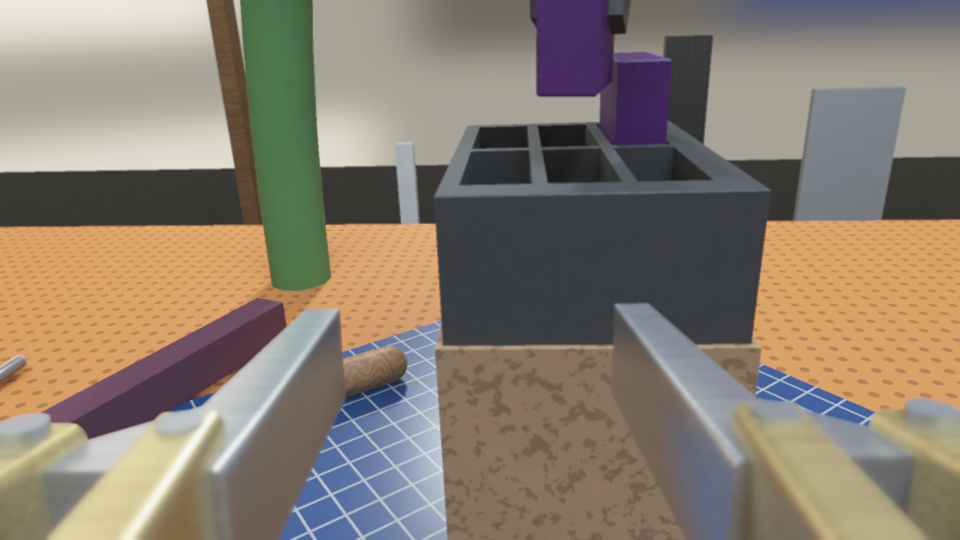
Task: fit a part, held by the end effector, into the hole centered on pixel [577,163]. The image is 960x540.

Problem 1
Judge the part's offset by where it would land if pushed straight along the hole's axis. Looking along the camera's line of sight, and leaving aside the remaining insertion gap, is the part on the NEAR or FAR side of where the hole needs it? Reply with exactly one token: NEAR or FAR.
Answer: FAR
